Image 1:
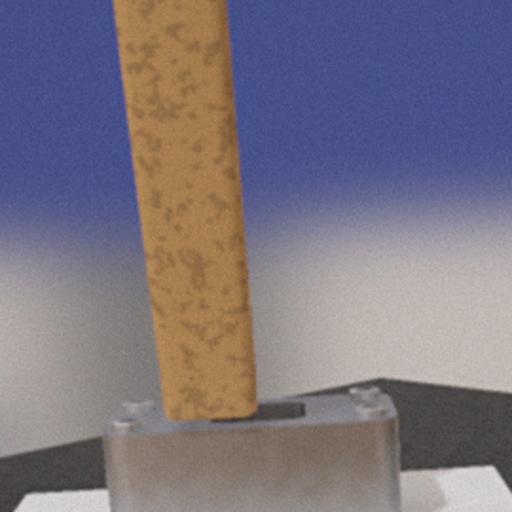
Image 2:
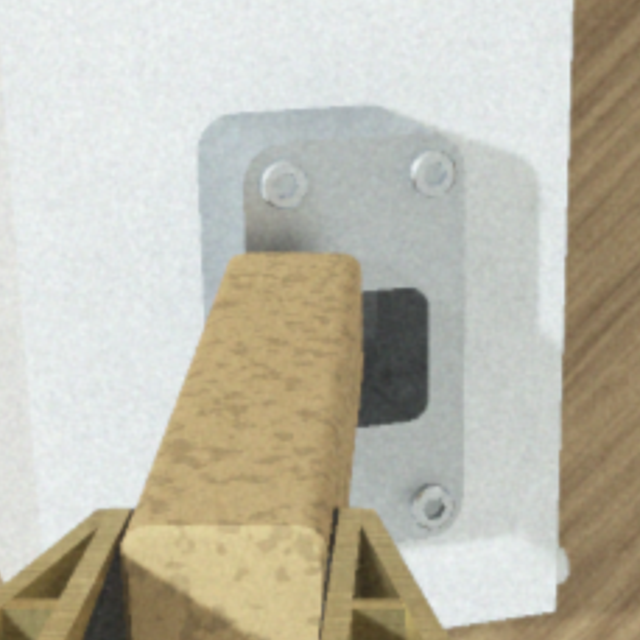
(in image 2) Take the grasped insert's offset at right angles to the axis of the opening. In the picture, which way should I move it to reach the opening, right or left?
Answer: right
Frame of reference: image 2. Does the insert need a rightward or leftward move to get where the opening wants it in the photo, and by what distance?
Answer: Rightward, 12 mm
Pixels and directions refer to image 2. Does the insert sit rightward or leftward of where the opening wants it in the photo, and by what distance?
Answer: Leftward, 12 mm
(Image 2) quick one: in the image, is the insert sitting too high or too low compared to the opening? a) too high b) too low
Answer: a
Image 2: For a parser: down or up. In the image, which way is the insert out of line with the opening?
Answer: up
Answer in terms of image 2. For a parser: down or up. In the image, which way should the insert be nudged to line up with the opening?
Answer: down
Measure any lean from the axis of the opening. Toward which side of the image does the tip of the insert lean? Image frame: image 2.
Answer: Right
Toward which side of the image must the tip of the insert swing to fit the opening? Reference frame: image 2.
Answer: Left
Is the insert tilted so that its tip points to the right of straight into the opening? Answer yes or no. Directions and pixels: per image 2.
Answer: yes
